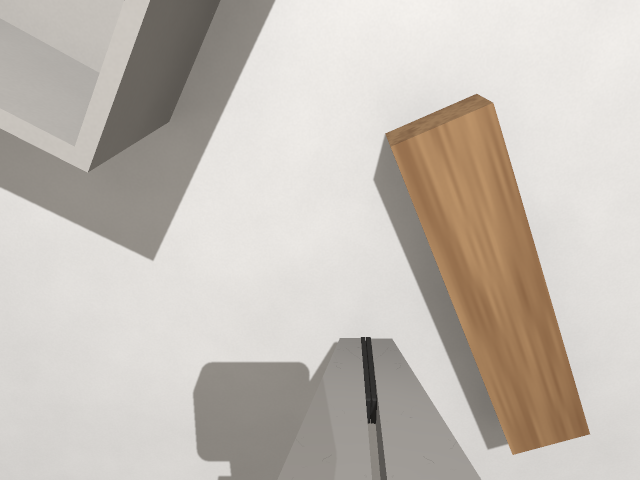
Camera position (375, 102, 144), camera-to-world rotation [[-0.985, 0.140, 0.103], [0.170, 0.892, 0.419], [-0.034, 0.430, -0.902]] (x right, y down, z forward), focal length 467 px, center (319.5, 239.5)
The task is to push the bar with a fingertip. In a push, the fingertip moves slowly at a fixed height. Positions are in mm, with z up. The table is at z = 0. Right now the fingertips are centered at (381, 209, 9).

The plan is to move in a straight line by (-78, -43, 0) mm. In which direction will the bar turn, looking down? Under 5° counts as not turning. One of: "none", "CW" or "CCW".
CW

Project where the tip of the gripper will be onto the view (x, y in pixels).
(602, 206)
